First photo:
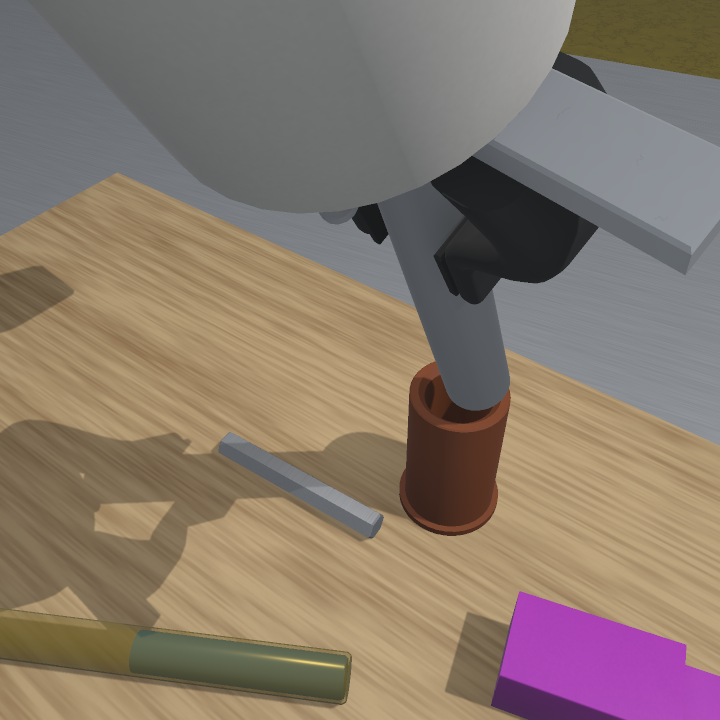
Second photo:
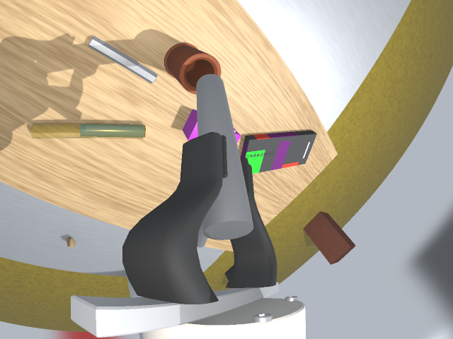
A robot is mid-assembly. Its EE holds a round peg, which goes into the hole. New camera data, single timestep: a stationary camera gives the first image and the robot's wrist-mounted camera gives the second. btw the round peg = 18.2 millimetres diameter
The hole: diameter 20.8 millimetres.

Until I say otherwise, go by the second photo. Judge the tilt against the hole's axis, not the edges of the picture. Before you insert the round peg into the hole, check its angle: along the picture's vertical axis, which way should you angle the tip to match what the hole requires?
Down
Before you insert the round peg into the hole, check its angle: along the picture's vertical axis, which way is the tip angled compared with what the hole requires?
Up
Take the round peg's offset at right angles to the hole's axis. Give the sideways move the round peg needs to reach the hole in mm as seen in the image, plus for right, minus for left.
-2.6 mm
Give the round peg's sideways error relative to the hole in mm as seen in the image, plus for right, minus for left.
+2.6 mm
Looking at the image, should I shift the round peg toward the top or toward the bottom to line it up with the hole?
Shift it toward the top of the image.
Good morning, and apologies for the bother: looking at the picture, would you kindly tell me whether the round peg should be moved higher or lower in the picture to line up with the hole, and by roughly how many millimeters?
Higher, by 5.9 mm
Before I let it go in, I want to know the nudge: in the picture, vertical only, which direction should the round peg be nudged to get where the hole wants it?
Up
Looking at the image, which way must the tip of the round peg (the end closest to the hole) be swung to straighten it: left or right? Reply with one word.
left
